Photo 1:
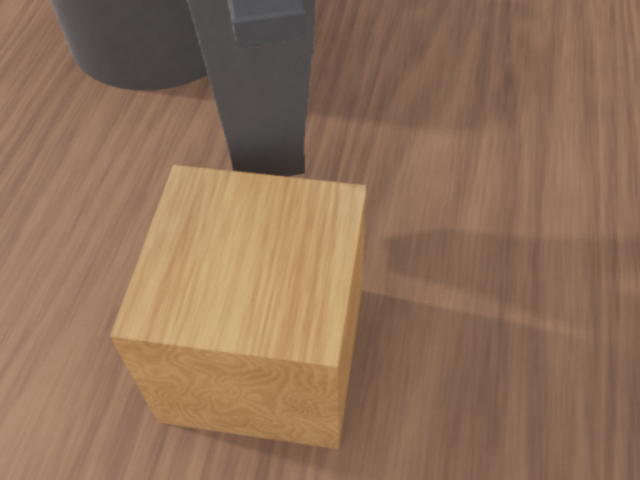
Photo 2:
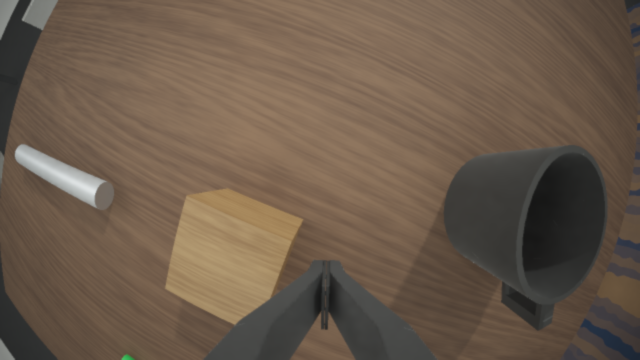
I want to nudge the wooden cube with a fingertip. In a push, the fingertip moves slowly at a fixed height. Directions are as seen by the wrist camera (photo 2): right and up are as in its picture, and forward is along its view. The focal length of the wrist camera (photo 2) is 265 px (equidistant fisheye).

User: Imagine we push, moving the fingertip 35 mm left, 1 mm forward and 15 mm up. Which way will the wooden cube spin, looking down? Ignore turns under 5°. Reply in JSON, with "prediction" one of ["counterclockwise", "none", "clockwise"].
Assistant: {"prediction": "counterclockwise"}

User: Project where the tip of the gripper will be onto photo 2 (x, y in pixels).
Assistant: (262, 252)
